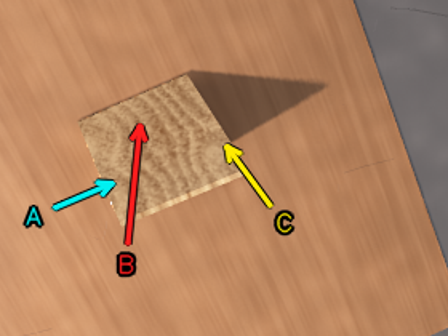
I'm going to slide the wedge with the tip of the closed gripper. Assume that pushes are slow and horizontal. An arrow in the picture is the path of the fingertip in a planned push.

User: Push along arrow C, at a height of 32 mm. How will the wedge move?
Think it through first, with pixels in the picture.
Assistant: The push goes from [270, 205] to [227, 146].
In the picture, it goes mostly up.
The center of mass is at [157, 154]. Projected to the push's height, it's at [163, 160].
The push's line passes right of the center of mass.
Pushing up, right of the center of mass, turns it counterclockwise.
Answer: It slides, and turns counterclockwise by about 40° (seen from above).
